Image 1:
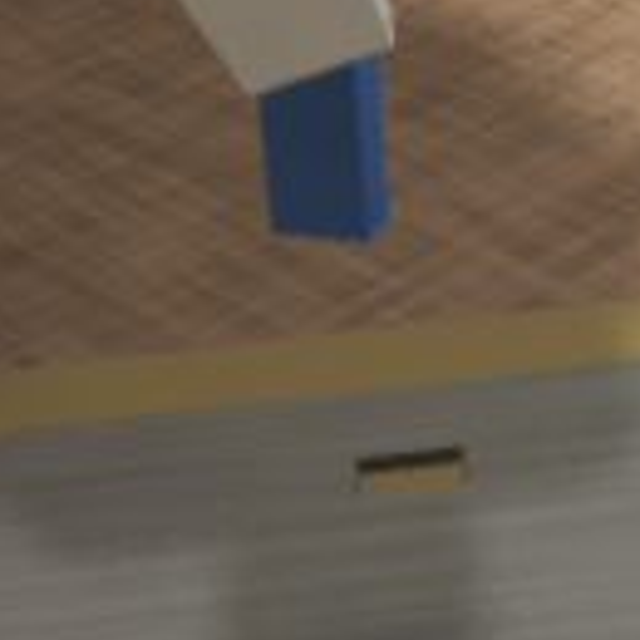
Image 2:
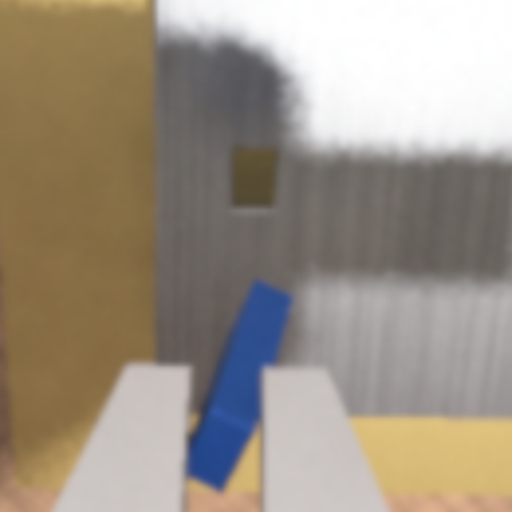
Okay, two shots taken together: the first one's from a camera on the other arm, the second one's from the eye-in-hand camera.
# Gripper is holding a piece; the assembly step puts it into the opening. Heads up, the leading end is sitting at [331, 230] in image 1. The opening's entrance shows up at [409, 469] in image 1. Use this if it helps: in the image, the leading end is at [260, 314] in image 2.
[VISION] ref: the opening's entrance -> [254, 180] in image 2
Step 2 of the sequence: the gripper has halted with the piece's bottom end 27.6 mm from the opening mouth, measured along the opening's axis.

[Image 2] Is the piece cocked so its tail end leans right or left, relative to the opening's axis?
left
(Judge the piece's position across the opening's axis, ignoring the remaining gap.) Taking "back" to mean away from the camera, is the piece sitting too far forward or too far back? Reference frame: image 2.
too far back
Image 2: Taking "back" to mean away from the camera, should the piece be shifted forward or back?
forward
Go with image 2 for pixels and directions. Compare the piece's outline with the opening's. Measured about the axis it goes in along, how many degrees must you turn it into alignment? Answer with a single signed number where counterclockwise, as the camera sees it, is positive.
+21 degrees
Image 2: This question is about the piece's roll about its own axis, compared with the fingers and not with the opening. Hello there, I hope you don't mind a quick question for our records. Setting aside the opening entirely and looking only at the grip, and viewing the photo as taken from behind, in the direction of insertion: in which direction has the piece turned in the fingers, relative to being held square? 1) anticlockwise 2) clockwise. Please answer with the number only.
2
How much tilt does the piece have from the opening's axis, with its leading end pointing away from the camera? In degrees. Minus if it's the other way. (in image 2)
5
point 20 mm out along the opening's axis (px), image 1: [380, 294]
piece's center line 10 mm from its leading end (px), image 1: [321, 117]
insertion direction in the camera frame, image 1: [0.04, 0.77, 0.63]
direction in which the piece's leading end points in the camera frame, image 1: [0.00, 0.88, 0.47]
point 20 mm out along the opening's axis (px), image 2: [255, 257]
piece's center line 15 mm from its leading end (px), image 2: [236, 388]
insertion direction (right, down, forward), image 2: [-0.02, -0.37, 0.93]
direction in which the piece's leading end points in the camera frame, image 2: [0.16, -0.29, 0.94]
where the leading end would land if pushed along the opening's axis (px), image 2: [258, 199]
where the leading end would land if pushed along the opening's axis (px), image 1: [376, 478]
